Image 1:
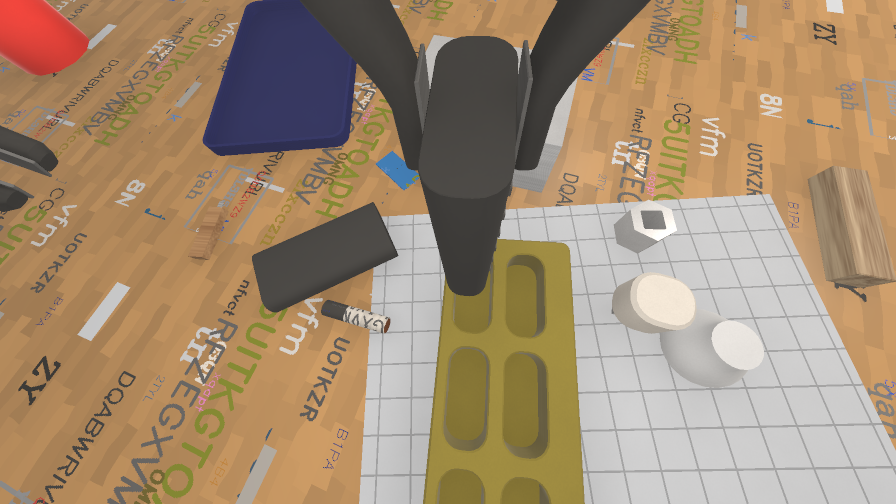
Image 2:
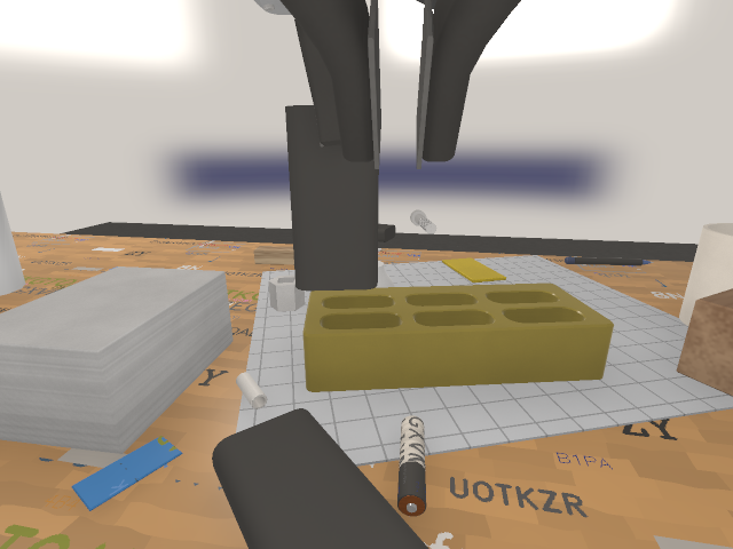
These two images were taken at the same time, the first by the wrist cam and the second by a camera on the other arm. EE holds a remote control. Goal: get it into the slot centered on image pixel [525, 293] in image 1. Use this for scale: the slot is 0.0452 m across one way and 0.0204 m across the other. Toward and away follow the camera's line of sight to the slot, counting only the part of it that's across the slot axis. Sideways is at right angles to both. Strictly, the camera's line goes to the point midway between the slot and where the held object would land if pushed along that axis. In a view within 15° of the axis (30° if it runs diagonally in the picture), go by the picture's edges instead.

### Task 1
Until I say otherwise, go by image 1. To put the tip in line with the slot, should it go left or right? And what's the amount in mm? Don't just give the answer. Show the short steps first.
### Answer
Tip at x=468, y=252, slot at x=525, y=293
Gap along the axis ≈ 23.0 mm
Pushed straight in, it lands at x=468, y=266
Its miss has a component of 62.7 px left
Scale that way ≈ 1.84 px/mm
Offset = 62.7 / 1.84 = 34.1 mm
=> 34.1 mm right

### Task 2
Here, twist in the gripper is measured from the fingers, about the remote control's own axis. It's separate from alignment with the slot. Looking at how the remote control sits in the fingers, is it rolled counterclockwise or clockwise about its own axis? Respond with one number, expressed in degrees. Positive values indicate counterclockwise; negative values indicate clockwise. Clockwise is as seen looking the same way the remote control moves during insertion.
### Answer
-3

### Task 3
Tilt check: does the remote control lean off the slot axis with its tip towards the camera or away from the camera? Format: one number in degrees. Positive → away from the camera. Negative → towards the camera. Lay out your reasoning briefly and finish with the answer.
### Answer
If it were straight, the remote control would be seen about 20° from end-on
It's seen about 20° from end-on
Its tail end leans 20 - 20 = 0°
=> 0

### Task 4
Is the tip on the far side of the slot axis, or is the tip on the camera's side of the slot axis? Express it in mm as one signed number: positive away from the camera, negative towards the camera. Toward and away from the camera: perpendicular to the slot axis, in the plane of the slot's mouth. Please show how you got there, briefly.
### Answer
Image 1: tip at x=468, y=252, slot at x=525, y=293
Image 2: tip at x=336, y=284, slot at x=358, y=301
Let g be the gap along the axis, d the offset away from image 1's camera, and s the offset to the right in image 1
s ≈ -34.1 mm
In image 1 it looks -2.6 mm out along the axis: 0.29 g + 0.89 d + 0.35 s = -2.6
In image 2 it looks 9.2 mm out along the axis: 0.93 g + 0.09 d + 0.37 s = 9.2
Solving: g = 23.2 mm, d = 2.9 mm
=> 2.9

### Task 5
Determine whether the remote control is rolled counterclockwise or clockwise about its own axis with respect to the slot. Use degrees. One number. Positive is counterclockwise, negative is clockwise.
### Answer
-1
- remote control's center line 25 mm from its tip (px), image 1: x=469, y=231
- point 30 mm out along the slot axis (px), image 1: x=538, y=279
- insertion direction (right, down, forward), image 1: [0.06, 0.35, 0.93]
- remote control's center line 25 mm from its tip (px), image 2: x=335, y=238
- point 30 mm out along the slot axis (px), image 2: x=358, y=255
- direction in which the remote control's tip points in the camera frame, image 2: [0.00, 0.95, 0.31]
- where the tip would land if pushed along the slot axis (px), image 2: x=337, y=323

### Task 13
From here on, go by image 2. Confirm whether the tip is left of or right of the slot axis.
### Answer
left

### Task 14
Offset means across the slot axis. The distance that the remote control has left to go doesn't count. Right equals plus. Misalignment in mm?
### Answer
-12.4 mm

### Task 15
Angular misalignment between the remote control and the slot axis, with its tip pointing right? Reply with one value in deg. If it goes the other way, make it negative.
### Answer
0
